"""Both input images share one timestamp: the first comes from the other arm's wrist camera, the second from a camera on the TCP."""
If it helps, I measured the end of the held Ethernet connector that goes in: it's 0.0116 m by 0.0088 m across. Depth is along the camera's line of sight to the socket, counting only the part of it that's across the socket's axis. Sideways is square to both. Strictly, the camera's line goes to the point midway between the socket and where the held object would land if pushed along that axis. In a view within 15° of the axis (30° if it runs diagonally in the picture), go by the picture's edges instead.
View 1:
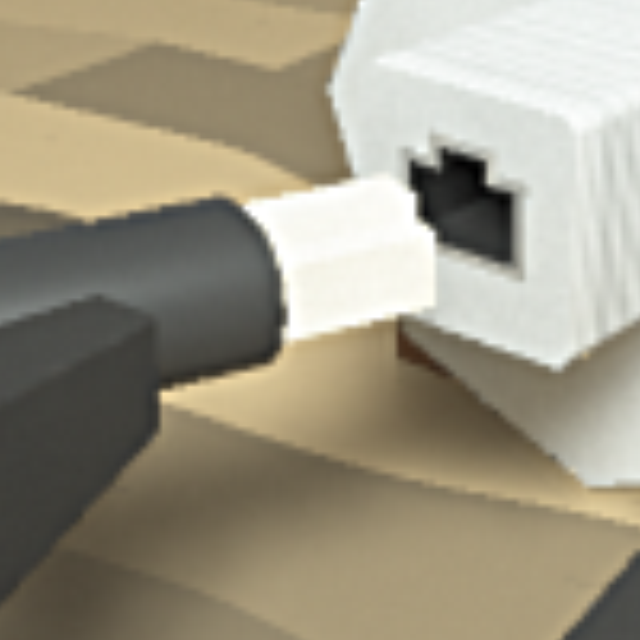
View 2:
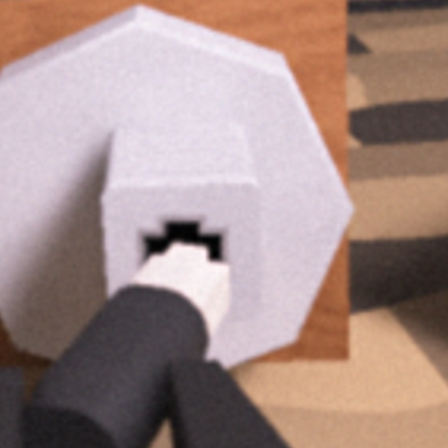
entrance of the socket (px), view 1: x=461, y=213
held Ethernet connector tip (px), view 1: x=402, y=244
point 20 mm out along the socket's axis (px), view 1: x=312, y=282
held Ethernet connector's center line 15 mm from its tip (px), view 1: x=247, y=278
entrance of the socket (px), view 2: x=183, y=255
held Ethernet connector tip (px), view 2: x=191, y=279
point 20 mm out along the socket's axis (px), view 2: x=187, y=315
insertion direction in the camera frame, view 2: [0.07, -0.25, 0.97]
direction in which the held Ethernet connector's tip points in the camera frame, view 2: [0.41, -0.26, 0.88]
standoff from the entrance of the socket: 9.5 mm
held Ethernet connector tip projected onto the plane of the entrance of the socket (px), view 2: x=189, y=252
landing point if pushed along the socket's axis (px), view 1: x=470, y=212

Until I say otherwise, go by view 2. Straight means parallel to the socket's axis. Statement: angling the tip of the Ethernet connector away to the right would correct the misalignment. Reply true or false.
false

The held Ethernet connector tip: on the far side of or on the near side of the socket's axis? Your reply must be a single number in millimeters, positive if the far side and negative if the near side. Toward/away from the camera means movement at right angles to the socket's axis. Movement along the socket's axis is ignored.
-0.4

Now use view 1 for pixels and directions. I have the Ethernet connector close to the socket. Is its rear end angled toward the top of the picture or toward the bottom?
Top

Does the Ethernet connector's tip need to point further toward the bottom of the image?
No

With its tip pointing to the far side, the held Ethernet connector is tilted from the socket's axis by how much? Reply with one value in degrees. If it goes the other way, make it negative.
-17

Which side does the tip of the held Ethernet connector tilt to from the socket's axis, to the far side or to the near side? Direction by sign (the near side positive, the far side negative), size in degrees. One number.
17
